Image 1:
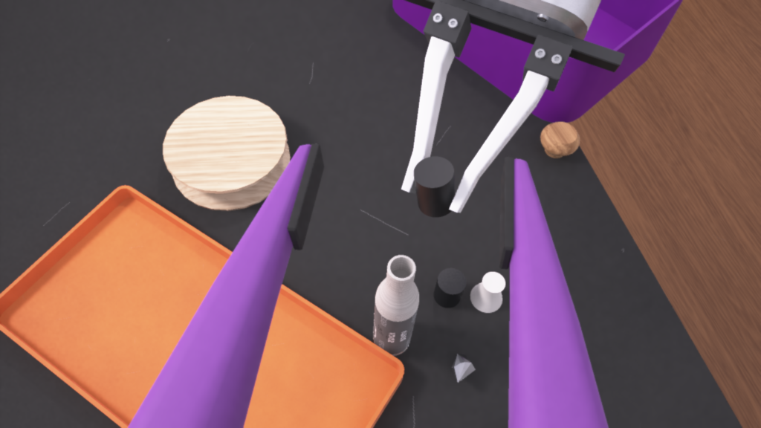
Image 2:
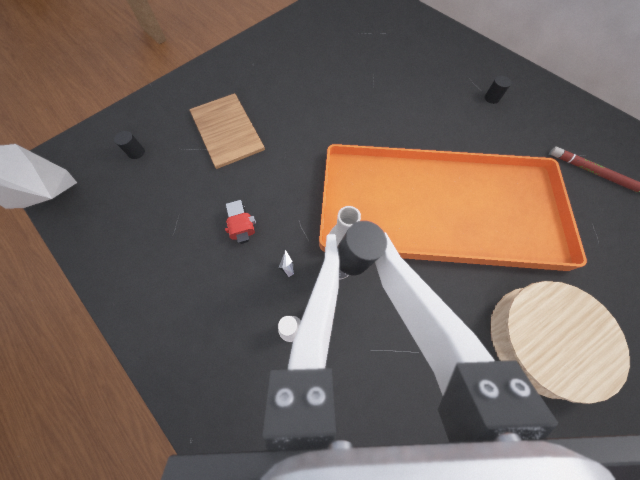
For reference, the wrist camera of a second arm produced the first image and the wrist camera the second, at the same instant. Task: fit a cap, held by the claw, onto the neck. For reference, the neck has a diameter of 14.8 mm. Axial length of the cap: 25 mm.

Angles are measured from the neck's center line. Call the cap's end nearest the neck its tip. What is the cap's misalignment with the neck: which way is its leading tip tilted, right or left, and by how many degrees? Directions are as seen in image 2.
Left, 10 degrees
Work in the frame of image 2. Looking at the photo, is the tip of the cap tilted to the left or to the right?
To the left.
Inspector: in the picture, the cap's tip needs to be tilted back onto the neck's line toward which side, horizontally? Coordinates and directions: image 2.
Right
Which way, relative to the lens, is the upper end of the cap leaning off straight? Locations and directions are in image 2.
Away from the lens
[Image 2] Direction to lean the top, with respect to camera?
Toward the camera.
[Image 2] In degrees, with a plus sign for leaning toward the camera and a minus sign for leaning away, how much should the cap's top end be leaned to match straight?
+4°
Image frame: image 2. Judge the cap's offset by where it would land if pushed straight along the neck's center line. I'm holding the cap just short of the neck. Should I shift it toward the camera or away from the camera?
I should shift it away from the camera.
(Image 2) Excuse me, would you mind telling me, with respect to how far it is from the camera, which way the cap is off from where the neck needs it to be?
Too near the camera
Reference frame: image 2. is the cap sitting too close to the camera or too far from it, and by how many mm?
too close to the camera, 34 mm
